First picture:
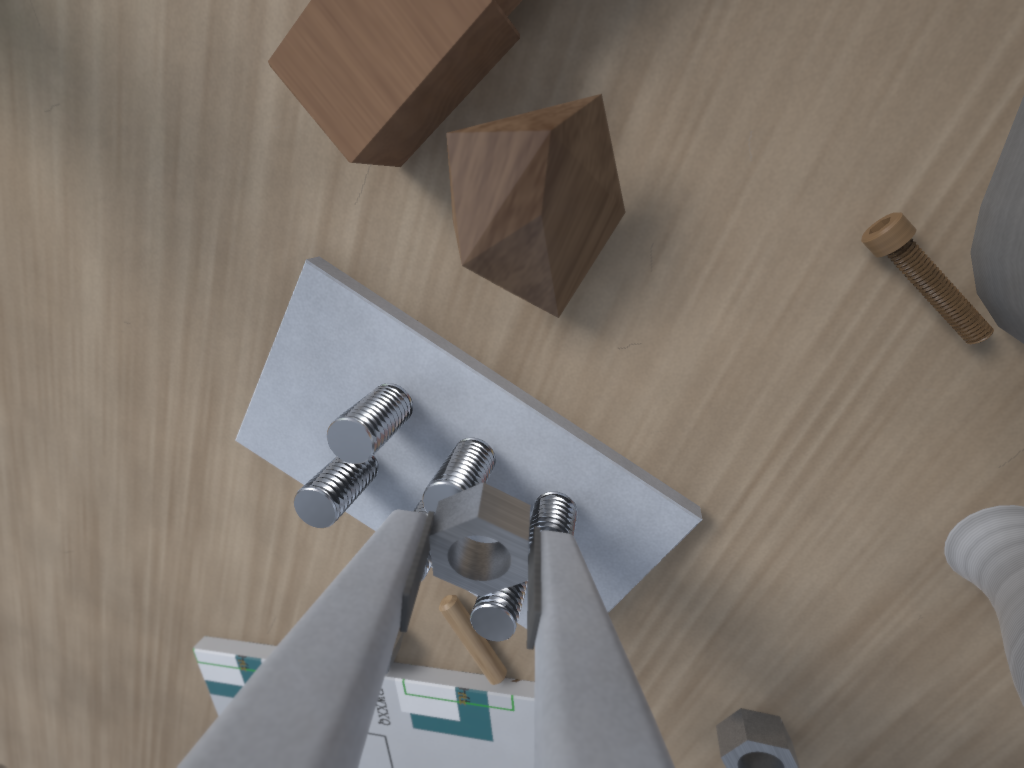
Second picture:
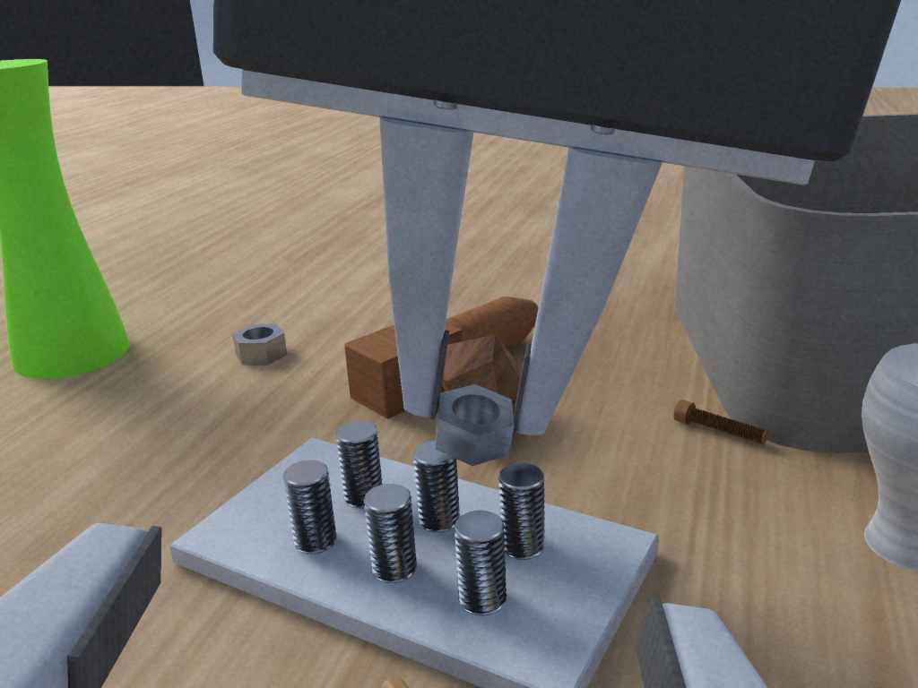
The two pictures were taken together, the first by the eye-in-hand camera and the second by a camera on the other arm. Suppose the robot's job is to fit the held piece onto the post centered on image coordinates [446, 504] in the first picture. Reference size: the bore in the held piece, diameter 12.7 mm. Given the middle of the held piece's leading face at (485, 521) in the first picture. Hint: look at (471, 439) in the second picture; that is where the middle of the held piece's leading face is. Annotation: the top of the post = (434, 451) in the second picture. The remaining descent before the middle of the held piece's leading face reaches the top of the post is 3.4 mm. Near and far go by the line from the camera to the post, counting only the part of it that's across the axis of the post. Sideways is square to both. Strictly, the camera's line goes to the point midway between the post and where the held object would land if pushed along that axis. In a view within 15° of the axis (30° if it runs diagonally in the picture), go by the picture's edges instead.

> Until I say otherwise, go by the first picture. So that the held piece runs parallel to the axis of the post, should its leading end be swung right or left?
right
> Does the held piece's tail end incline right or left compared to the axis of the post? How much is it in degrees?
11° right
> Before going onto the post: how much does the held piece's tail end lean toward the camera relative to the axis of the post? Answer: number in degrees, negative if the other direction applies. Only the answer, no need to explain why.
-4
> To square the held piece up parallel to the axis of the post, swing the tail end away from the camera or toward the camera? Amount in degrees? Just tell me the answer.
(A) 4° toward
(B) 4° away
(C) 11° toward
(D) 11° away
A
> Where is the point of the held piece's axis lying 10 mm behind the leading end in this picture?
(479, 558)
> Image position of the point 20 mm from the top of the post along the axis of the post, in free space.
(410, 564)
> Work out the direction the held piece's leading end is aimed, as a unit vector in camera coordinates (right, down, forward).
[0.06, -0.49, 0.87]
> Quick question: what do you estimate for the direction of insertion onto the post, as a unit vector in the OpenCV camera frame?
[0.21, -0.36, 0.91]
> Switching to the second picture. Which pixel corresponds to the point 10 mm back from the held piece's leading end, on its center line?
(476, 409)
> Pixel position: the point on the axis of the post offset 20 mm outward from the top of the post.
(430, 385)
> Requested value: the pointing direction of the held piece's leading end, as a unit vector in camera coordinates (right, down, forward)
[-0.11, 0.84, 0.54]
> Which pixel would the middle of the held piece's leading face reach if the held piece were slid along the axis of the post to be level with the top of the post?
(472, 450)
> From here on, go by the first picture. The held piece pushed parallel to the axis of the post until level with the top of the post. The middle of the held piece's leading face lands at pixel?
(489, 512)
